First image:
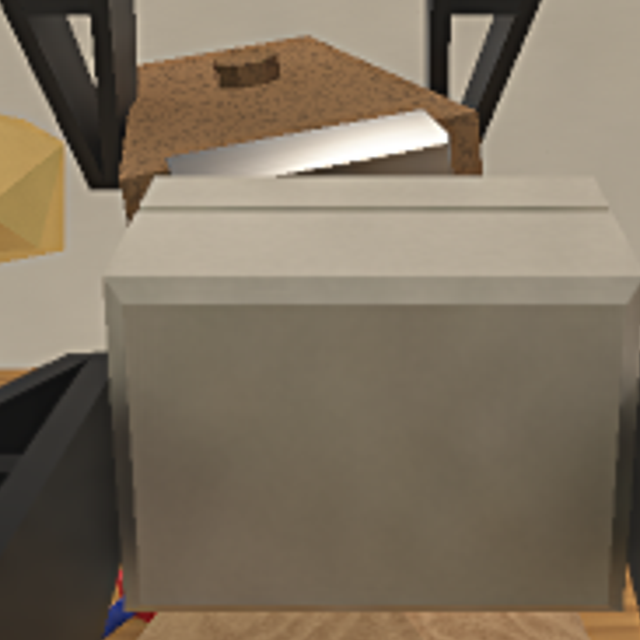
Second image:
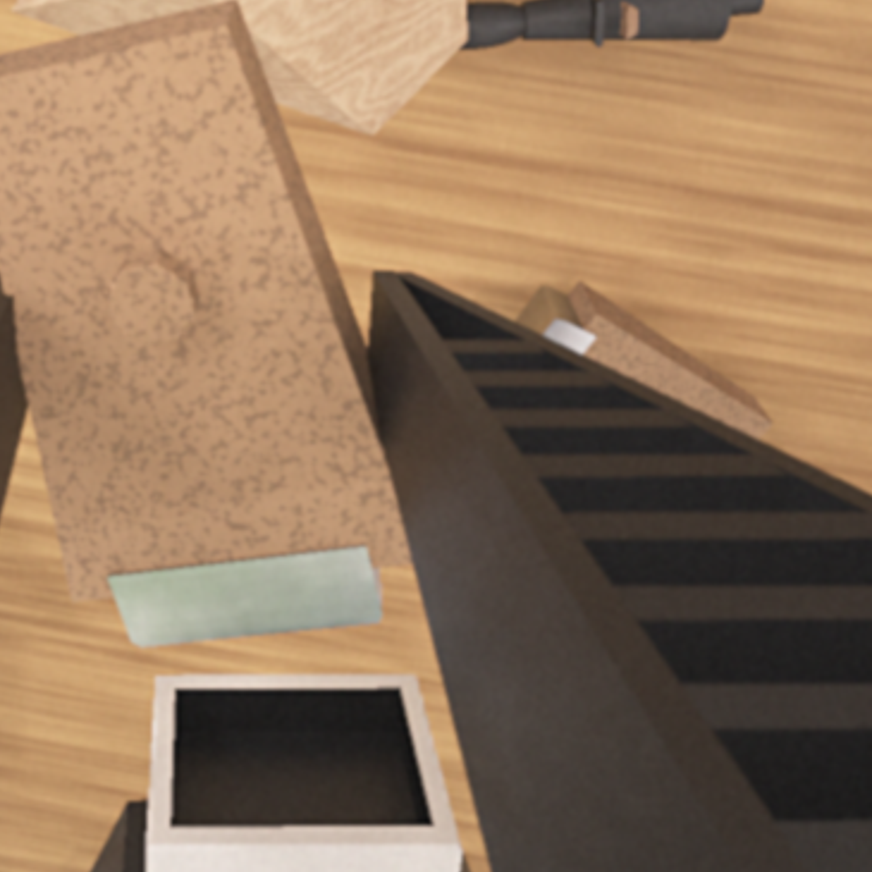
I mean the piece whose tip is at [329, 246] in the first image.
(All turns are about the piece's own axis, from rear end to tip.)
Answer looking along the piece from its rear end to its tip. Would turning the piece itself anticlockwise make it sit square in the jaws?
yes

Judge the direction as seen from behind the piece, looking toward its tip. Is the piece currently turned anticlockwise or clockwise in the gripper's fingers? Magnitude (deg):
7 degrees clockwise
